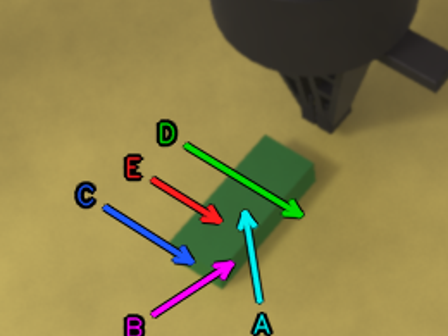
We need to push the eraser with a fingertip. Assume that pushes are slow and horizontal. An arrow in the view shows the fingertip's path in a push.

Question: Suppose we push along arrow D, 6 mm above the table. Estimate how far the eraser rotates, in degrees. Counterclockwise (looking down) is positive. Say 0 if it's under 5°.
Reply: -55

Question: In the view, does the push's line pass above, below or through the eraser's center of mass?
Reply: Above it

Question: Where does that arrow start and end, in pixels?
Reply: From (186, 145) to (299, 214)
